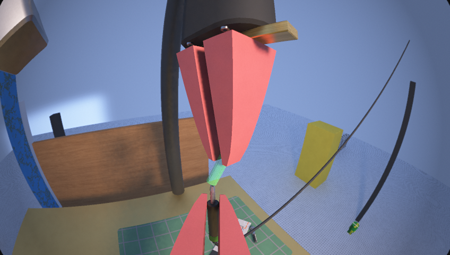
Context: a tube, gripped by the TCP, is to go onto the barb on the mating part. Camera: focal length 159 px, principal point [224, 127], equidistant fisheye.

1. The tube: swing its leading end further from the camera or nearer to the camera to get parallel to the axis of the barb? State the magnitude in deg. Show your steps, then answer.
Leading end at [211, 182]
10 mm back along its center line: [216, 172]
If it were straight, that would be at [210, 171]
The difference has a component of 0.3 px further from the camera
At about 0.61 px/mm, that's 0.3 / 0.61 = 0.5 mm
Its rear end leans asin(0.5 / 10) = 3° that way, so its leading end points nearer to the camera
Answer: Further, 3°

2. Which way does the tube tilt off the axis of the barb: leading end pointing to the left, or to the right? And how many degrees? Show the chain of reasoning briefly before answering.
Leading end at [211, 182]
10 mm back along its center line: [216, 172]
If it were straight, that would be at [210, 171]
The difference has a component of 6.1 px to the right
At about 1.35 px/mm, that's 6.1 / 1.35 = 4.5 mm
Its rear end leans asin(4.5 / 10) = 27° that way, so its leading end points to the left
Answer: Left, 27°
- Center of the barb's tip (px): [212, 185]
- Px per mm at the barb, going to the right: 1.3
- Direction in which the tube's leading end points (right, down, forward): [-0.45, 0.89, 0.08]
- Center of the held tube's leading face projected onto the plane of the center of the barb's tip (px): [211, 186]
